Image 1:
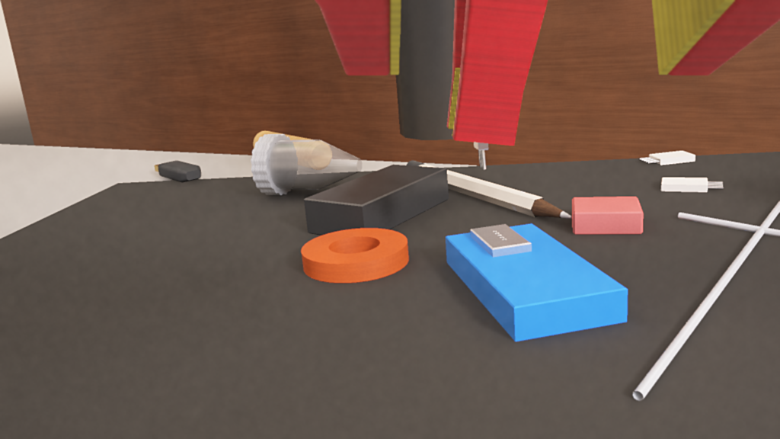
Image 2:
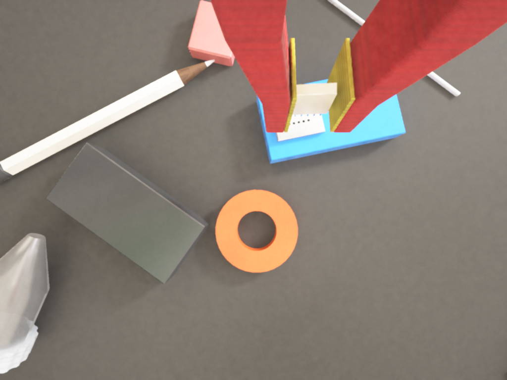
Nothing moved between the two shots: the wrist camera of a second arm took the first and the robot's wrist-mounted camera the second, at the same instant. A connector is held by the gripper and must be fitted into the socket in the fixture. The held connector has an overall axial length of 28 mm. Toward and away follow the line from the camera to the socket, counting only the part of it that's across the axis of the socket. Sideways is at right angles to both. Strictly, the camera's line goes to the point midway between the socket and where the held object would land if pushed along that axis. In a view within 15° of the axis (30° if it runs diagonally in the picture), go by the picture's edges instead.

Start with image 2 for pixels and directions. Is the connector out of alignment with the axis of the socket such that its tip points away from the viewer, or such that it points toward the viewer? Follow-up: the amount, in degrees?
away, 5 degrees
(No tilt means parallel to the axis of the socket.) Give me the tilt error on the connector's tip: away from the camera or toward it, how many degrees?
Away from the camera, 5°
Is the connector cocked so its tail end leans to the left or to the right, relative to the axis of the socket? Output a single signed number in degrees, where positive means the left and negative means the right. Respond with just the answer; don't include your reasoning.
5
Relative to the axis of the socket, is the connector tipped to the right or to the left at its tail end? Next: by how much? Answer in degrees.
left, 5 degrees
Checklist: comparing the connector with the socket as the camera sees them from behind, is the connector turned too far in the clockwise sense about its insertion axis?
Yes
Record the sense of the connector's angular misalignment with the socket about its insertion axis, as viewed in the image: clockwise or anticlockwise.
clockwise
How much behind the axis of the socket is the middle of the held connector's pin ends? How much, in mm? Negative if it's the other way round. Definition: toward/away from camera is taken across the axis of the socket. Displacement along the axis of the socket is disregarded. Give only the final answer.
-4.6
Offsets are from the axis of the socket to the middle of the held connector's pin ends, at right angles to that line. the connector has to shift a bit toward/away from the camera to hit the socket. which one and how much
away, 4.6 mm
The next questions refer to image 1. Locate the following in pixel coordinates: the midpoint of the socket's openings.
(499, 235)
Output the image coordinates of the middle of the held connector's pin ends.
(482, 167)
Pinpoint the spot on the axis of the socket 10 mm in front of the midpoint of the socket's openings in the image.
(498, 209)
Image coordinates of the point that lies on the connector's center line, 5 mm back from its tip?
(481, 153)
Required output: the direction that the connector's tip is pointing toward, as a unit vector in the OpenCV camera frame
[0.11, 0.98, 0.17]
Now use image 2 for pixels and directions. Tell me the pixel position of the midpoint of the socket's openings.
(298, 122)
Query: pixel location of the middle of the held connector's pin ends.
(307, 115)
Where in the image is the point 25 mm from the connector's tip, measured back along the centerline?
(313, 92)
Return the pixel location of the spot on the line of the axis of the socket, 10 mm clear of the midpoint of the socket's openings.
(302, 115)
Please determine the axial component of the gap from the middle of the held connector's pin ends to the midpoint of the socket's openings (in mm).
25.9 mm
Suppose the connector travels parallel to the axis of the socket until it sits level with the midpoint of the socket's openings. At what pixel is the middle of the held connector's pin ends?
(297, 131)
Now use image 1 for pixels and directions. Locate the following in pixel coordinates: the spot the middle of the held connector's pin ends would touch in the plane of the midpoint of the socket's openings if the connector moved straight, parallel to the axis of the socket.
(485, 235)
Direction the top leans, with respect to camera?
Away from the camera.
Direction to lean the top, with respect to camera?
Toward the camera.
